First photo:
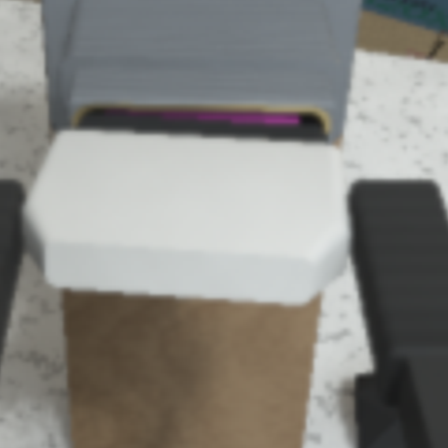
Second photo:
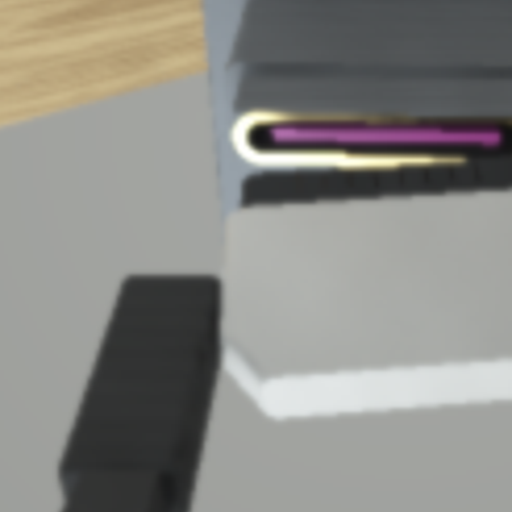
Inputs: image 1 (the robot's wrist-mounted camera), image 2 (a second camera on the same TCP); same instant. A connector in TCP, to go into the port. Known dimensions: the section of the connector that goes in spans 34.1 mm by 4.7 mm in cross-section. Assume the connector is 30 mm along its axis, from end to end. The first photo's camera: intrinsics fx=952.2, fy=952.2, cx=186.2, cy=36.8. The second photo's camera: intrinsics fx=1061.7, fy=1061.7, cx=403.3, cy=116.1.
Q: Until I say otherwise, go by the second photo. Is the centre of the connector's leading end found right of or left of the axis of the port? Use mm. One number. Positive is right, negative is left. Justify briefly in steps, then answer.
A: Leading end at (386, 177), port at (386, 139)
Gap along the axis ≈ 4.8 mm
Pushed straight in, it lands at (387, 154)
Its miss has a component of 1.3 px right
Scale that way ≈ 8.26 px/mm
Offset = 1.3 / 8.26 = 0.2 mm
Answer: +0.2
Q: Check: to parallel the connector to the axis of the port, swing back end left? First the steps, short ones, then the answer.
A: Leading end at (386, 177)
30 mm back along its center line: (414, 386)
If it were straight, that would be at (382, 359)
The difference has a component of 32.9 px right
At about 10.55 px/mm, that's 32.9 / 10.55 = 3.1 mm
Its back end leans asin(3.1 / 30) = 6° that way, so its leading end points left
Answer: yes
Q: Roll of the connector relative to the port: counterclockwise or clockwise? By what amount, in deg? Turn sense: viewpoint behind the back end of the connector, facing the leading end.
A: counterclockwise, 1°
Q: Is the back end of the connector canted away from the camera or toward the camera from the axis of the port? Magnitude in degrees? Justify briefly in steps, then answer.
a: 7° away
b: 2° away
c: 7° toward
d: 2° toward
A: If it were straight, the connector would be seen about 35° from end-on
It's seen about 42° from end-on
Its back end leans 42 - 35 = 7° away from the camera, so its leading end points toward the camera
Answer: a
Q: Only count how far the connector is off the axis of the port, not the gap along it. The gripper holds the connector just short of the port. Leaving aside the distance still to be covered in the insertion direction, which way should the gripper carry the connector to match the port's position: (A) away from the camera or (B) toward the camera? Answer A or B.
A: B
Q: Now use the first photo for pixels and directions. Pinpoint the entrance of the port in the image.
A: (201, 124)
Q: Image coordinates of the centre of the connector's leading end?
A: (201, 133)
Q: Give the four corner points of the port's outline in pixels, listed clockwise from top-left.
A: (81, 108), (322, 111), (319, 140), (82, 137)
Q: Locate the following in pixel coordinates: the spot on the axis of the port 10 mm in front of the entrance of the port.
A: (202, 170)
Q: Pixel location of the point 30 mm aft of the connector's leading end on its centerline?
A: (177, 272)
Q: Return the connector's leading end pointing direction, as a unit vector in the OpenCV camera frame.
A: [0.10, -0.40, 0.91]
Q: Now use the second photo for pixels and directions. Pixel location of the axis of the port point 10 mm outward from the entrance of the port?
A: (384, 187)
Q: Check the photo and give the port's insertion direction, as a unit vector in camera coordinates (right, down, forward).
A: [0.00, -0.52, 0.85]
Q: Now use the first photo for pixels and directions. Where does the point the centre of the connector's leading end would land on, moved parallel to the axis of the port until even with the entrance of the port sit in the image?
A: (201, 112)
